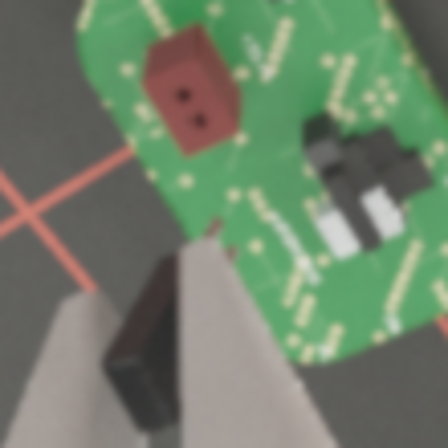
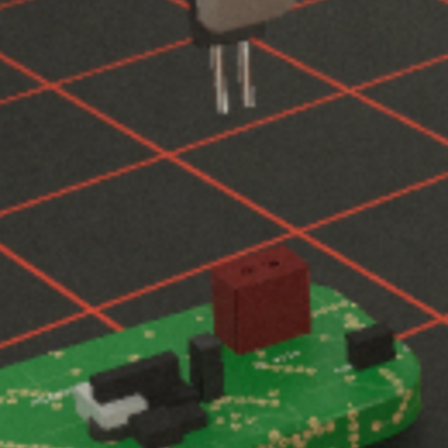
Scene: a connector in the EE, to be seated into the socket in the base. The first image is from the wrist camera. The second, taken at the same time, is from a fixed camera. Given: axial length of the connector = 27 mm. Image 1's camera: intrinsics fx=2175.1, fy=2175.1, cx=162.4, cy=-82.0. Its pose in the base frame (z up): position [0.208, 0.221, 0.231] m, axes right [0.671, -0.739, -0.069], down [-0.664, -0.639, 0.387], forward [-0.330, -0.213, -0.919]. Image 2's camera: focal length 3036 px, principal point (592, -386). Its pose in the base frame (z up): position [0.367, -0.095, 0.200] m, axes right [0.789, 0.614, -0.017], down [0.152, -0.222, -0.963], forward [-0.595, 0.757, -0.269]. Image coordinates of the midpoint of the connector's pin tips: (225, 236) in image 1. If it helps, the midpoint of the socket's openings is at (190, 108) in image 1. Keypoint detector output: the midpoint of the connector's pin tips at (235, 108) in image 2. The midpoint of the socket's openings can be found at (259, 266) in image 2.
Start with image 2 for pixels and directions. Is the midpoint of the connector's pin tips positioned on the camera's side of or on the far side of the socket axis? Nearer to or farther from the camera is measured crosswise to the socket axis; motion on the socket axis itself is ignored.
Camera's side
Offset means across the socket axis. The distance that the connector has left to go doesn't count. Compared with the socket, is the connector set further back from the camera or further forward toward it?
Further forward
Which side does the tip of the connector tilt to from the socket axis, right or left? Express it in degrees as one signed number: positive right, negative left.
3
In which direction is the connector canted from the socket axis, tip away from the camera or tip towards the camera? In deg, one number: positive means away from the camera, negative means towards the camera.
-15
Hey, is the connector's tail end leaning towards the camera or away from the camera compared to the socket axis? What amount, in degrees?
Away, 15 degrees
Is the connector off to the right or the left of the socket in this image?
The left
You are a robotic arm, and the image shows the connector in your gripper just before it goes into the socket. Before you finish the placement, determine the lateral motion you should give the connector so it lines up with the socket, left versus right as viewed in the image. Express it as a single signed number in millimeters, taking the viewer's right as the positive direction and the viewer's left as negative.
+2 mm
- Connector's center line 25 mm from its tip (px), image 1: (142, 386)
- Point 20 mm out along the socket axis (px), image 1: (179, 199)
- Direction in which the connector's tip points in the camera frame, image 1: [0.33, -0.43, 0.84]
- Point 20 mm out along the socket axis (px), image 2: (252, 122)
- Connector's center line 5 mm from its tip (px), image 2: (231, 68)
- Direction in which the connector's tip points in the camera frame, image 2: [0.10, 0.99, 0.01]
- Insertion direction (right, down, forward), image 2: [0.02, 0.96, 0.27]
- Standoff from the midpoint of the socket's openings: 24 mm
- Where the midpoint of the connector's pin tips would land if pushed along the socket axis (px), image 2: (245, 285)
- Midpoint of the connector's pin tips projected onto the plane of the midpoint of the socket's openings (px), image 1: (234, 123)
